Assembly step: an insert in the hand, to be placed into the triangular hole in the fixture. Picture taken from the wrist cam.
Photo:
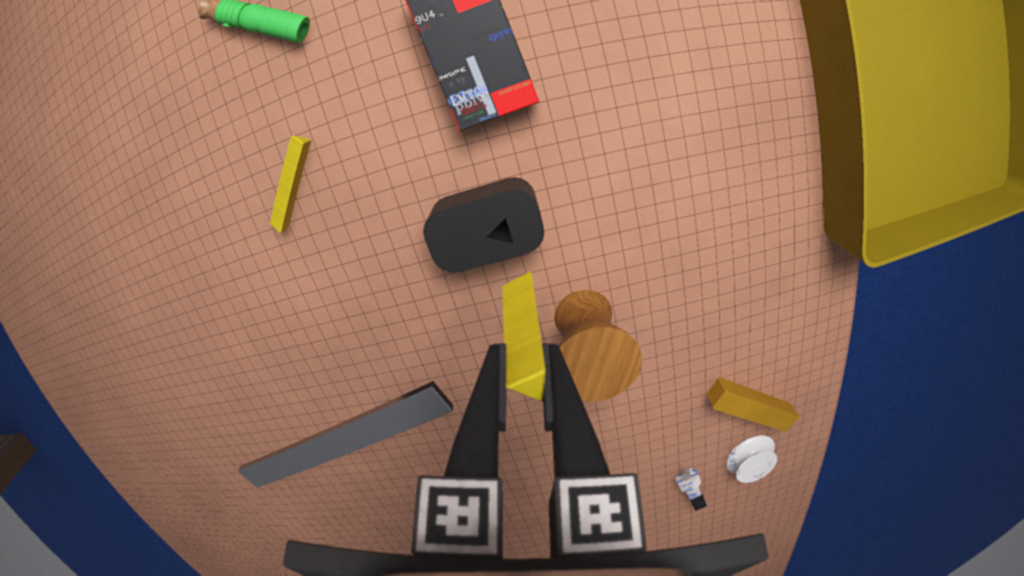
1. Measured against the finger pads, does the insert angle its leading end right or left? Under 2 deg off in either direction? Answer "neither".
neither
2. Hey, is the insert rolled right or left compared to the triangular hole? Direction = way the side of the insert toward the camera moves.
right
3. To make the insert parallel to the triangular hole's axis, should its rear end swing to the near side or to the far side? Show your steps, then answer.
If it were straight, the insert would be seen about 26° from end-on
It's seen about 30° from end-on
Its rear end leans 30 - 26 = 4° to the far side, so its leading end points to the near side
Final answer: near side
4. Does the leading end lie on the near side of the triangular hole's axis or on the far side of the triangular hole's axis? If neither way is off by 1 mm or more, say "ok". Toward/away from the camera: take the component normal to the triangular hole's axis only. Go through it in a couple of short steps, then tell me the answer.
Leading end at [521, 284], triangular hole at [501, 232]
Gap along the axis ≈ 56.5 mm
Pushed straight in, it lands at [517, 227]
Its miss has a component of 5.4 px to the near side
Scale that way ≈ 2.15 px/mm
Offset = 5.4 / 2.15 = 2.5 mm
Final answer: near side
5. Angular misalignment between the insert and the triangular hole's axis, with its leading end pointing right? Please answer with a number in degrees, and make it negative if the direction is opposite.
-1
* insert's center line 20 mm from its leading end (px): [524, 319]
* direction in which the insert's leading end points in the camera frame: [-0.02, -0.50, 0.87]
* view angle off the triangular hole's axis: 20 deg
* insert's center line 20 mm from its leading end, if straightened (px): [523, 315]
